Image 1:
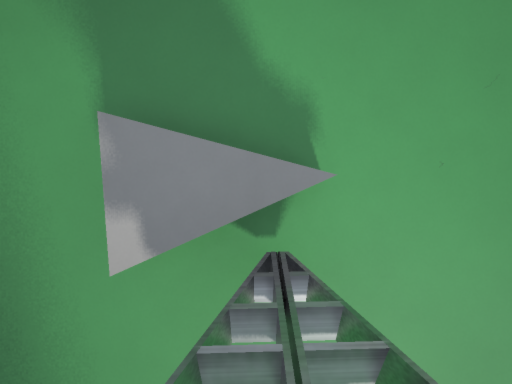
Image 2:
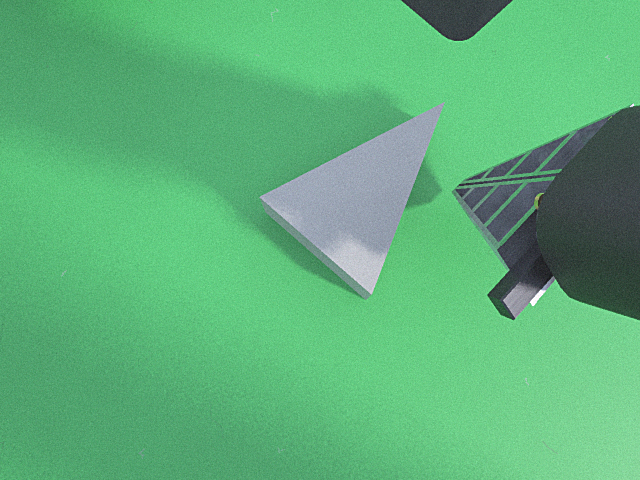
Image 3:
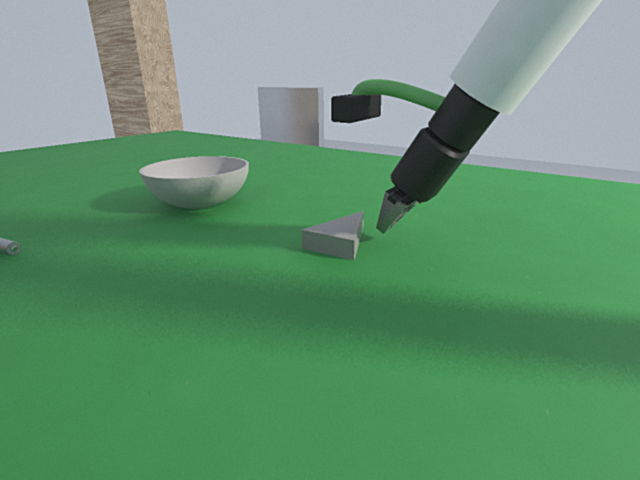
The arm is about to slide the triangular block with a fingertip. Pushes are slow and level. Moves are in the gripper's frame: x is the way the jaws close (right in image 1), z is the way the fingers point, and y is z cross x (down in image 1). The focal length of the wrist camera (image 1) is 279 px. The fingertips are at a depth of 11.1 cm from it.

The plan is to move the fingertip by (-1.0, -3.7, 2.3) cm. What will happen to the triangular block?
It slides, and turns counterclockwise by about 35° (seen from above).
